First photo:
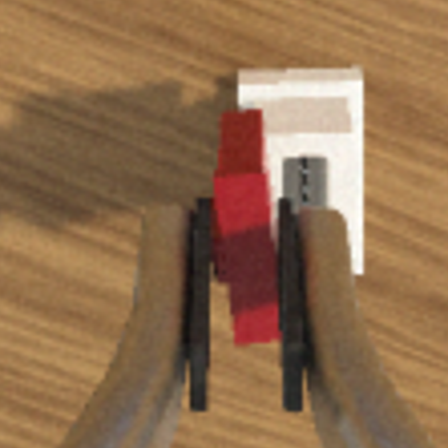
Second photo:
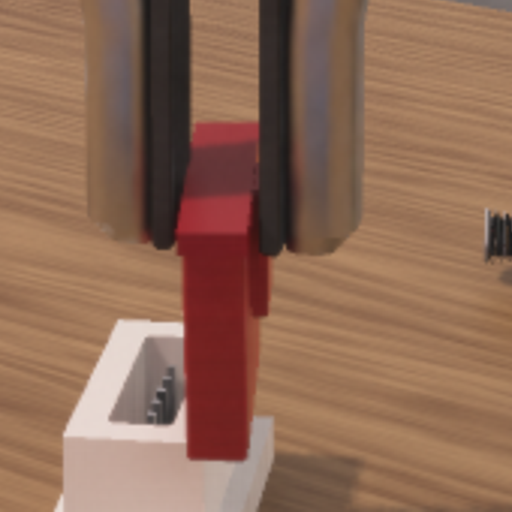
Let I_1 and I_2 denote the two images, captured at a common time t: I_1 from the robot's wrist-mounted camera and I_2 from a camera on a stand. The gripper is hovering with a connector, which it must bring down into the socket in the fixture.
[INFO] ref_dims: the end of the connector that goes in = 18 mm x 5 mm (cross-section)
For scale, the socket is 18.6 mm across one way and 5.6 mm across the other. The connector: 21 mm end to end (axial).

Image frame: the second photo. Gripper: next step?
Swing the connector's rear end 7° further from the camera, pivoting on its leading end. Turn it 5° clockwise, as seen from its rear end. Shift the connector 5.5 mm to the left and 8.2 mm further from the camera. Then guide it straight in.

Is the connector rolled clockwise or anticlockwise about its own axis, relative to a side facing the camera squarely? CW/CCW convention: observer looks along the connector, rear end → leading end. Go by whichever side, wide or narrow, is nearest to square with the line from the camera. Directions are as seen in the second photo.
clockwise

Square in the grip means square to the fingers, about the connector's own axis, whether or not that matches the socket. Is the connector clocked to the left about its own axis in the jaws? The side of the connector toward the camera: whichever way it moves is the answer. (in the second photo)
no

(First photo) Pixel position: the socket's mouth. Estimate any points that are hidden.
[306, 222]

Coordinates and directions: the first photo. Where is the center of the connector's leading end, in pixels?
[249, 179]

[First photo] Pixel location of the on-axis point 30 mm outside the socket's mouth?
[321, 382]

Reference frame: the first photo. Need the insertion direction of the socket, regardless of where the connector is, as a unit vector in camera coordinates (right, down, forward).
[0.01, -0.36, 0.93]

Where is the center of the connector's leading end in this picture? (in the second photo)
[224, 404]

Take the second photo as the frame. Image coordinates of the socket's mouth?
[159, 379]

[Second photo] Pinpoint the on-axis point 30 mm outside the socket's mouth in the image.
[155, 44]

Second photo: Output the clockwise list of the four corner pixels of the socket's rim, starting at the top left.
[146, 334], [208, 338], [173, 426], [106, 422]

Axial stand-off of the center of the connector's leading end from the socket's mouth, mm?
1.3 mm

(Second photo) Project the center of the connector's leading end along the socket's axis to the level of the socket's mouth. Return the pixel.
[224, 418]

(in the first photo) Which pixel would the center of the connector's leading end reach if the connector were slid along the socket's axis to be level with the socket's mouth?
[249, 173]
